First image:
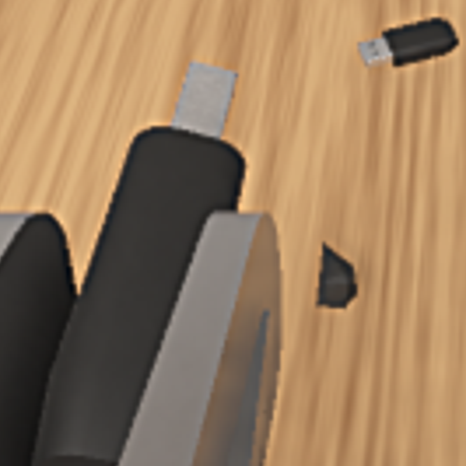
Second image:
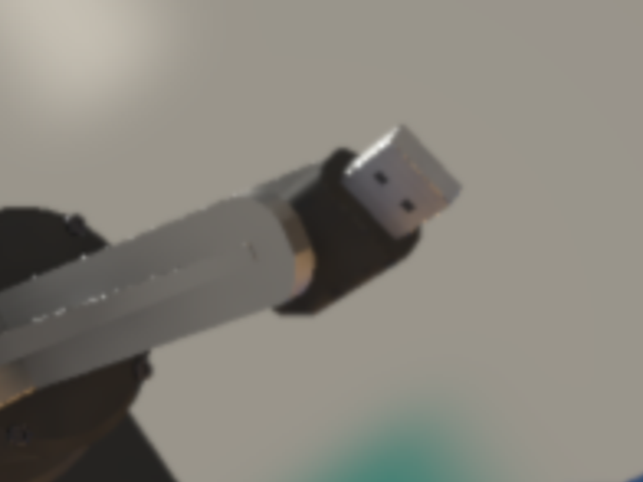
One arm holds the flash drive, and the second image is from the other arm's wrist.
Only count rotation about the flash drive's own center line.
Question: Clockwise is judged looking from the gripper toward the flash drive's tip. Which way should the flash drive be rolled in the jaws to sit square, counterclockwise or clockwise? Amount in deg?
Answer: Counterclockwise, 20°
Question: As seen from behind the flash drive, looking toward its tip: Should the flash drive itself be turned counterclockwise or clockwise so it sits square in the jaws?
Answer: Counterclockwise
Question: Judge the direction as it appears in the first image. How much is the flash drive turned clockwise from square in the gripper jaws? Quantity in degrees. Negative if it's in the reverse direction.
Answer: 20
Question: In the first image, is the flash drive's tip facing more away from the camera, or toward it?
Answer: Away
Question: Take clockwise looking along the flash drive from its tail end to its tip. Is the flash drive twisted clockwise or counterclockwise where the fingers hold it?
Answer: Clockwise
